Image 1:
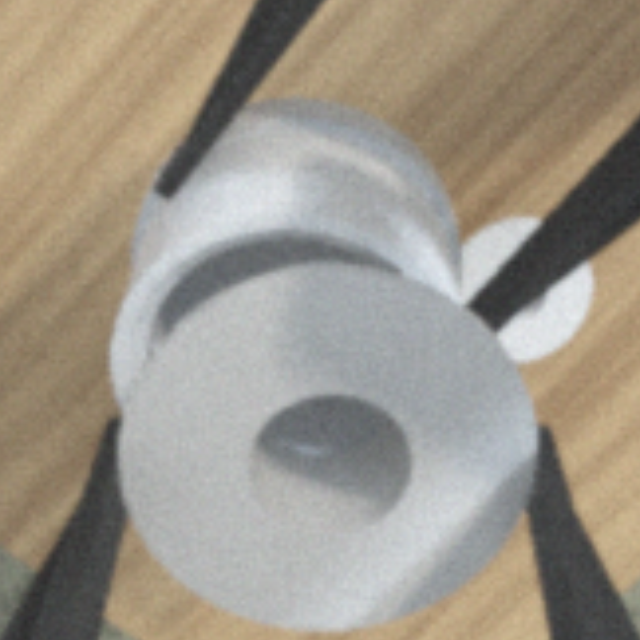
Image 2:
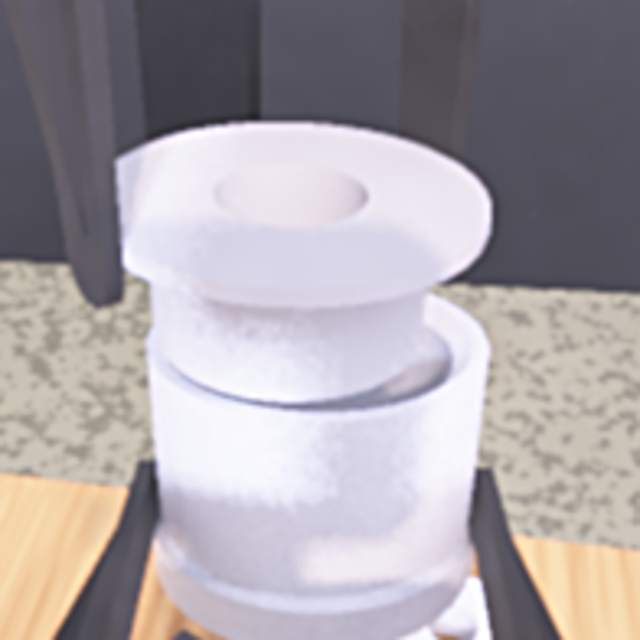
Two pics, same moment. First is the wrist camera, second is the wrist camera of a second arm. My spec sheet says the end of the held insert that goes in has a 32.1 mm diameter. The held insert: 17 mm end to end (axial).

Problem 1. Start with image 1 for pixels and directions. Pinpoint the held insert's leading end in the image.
(325, 391)
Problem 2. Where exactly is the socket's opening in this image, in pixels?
(290, 376)
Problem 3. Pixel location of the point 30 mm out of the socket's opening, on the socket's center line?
(277, 546)
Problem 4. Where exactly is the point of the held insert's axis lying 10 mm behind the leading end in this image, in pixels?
(328, 435)
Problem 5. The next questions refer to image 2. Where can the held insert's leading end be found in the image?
(289, 324)
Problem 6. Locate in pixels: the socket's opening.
(317, 337)
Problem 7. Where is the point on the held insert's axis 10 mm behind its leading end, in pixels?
(290, 247)
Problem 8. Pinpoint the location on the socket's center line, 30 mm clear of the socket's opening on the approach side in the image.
(322, 80)
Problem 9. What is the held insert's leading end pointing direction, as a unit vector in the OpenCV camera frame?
[-0.03, 0.78, 0.63]
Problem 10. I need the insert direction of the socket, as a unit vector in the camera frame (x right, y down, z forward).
[-0.01, 0.84, 0.54]
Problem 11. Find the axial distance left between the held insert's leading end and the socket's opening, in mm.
3
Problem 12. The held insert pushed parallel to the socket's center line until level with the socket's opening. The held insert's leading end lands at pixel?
(289, 344)
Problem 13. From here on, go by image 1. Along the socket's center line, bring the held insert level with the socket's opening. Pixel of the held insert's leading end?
(325, 379)
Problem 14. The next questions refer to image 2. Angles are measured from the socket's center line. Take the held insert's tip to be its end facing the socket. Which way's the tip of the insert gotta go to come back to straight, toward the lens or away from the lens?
Toward
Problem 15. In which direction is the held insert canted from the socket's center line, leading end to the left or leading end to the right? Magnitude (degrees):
1 deg left
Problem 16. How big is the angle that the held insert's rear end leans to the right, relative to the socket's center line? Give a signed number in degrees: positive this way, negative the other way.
+1
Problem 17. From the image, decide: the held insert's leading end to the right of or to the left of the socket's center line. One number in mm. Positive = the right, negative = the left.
-4
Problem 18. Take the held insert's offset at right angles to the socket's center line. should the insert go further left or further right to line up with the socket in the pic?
further right
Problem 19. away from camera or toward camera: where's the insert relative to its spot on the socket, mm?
toward camera, 2 mm
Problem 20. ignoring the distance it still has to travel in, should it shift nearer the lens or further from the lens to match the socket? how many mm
further from the lens, 2 mm
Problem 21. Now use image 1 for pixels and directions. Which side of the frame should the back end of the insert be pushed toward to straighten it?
Left
